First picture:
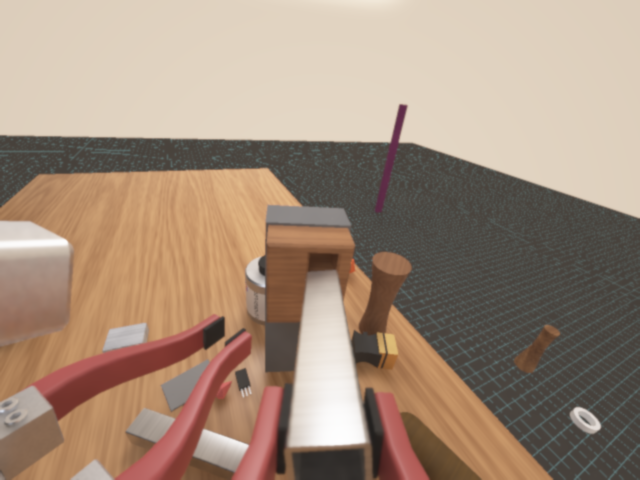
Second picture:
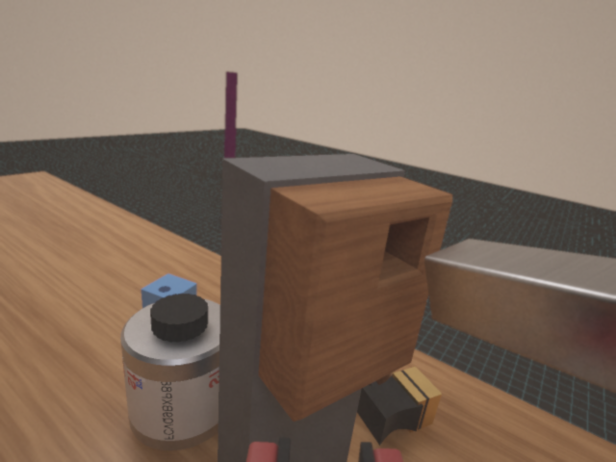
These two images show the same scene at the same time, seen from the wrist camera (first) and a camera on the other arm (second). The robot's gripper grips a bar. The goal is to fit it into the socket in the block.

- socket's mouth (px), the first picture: (323, 266)
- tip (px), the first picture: (322, 285)
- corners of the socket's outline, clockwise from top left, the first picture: (309, 254), (339, 255), (335, 278), (307, 278)
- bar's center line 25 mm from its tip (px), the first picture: (323, 304)
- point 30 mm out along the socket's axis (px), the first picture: (329, 296)
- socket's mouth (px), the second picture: (408, 250)
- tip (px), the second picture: (452, 279)
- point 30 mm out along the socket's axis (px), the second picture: (489, 293)
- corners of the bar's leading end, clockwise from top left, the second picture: (423, 257), (471, 237), (478, 298), (432, 322)
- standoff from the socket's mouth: 1.96 cm
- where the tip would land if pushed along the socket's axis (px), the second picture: (402, 252)
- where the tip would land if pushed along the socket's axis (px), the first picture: (319, 267)
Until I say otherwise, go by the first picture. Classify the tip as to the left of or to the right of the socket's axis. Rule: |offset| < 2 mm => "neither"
left
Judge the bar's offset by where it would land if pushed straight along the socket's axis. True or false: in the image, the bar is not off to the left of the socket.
False
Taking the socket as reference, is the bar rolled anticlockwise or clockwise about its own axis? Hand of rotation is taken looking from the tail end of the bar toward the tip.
anticlockwise
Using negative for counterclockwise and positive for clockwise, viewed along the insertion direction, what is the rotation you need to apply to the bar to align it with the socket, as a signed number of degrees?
+9°
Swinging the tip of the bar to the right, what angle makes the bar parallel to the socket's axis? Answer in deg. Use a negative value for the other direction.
-3
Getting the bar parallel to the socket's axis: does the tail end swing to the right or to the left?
right
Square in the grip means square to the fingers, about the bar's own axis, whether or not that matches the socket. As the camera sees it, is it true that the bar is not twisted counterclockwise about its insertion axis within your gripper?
No
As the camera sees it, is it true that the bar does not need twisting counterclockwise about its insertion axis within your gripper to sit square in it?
Yes
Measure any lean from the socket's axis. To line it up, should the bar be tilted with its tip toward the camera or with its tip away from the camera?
Tilt it 18° with its tip toward the camera.
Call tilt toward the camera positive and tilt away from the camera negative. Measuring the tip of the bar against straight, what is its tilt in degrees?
-18°
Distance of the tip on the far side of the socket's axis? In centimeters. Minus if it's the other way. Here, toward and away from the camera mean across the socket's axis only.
-0.04
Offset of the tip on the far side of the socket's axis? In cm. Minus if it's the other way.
-0.04
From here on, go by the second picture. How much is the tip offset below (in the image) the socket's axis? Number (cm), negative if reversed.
+0.14
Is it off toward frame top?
No
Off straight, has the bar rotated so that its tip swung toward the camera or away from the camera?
Away from the camera
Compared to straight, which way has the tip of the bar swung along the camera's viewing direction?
Away from the camera
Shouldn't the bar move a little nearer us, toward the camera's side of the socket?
No
